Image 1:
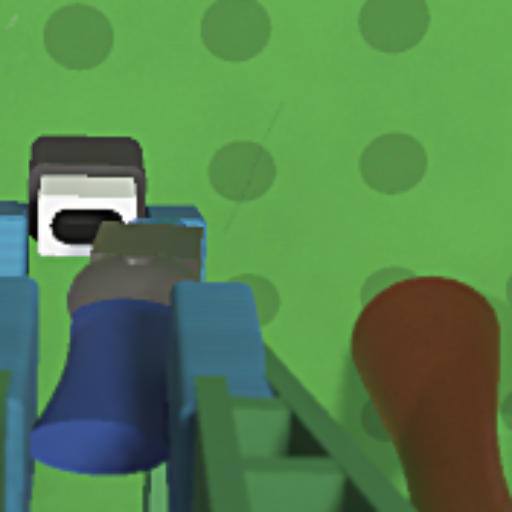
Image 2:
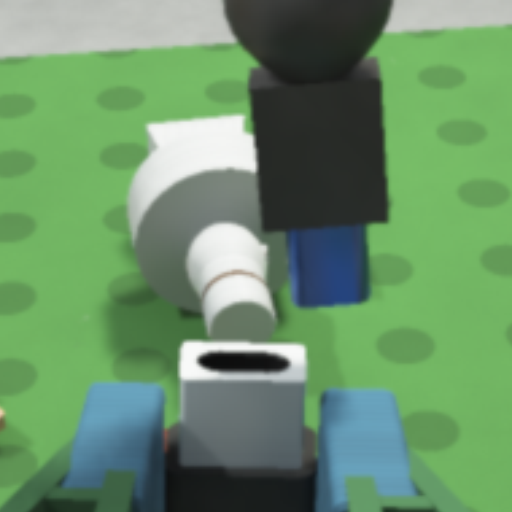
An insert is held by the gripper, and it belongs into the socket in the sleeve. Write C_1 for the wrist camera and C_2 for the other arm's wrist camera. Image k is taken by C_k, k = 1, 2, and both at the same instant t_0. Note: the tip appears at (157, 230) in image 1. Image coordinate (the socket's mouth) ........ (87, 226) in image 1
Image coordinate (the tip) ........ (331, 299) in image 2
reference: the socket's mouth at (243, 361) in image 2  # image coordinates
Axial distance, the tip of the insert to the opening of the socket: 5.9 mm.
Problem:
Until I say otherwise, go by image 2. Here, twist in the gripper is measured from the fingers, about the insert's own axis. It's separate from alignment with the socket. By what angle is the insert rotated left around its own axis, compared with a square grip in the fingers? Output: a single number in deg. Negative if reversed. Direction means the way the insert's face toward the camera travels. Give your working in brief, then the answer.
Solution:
Across its tip, its midline runs from (291, 303) to (371, 296)
Square in the fingers, that would run from (291, 303) to (371, 296)
So it's rolled about 0°
So: 0

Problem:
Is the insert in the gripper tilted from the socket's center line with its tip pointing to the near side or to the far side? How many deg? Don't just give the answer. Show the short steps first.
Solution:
Tip at (331, 299)
20 mm back along its center line: (315, 85)
If it were straight, that would be at (343, 86)
The difference has a component of 1.2 px to the far side
At about 3.73 px/mm, that's 1.2 / 3.73 = 0.3 mm
Its rear end leans asin(0.3 / 20) = 1° that way, so its tip points to the near side
So: near side, 1°

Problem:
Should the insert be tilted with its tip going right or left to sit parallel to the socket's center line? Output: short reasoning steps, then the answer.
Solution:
Tip at (331, 299)
20 mm back along its center line: (315, 85)
If it were straight, that would be at (343, 86)
The difference has a component of 28.1 px left
At about 11.68 px/mm, that's 28.1 / 11.68 = 2.4 mm
Its rear end leans asin(2.4 / 20) = 7° that way, so its tip points right
So: left

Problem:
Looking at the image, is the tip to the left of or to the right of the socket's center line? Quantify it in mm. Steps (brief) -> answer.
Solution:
Tip at (331, 299), socket at (243, 361)
Gap along the axis ≈ 5.9 mm
Pushed straight in, it lands at (328, 356)
Its miss has a component of 84.7 px right
Scale that way ≈ 10.72 px/mm
Offset = 84.7 / 10.72 = 7.9 mm
So: right, 7.9 mm

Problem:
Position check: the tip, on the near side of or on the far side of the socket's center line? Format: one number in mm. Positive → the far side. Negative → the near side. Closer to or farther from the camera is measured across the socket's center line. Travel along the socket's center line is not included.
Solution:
+1.7

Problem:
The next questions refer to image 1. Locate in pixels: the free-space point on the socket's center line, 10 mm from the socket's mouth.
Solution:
(88, 252)

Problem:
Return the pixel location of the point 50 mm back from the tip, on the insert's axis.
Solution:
(115, 379)

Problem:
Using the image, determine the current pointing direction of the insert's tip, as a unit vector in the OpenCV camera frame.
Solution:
[0.07, -0.34, 0.94]

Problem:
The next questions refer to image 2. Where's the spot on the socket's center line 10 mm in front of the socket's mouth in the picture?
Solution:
(245, 262)

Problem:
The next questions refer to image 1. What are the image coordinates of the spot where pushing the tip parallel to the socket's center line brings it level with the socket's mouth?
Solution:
(155, 216)

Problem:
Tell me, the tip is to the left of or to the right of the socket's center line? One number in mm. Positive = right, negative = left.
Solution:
+8.1
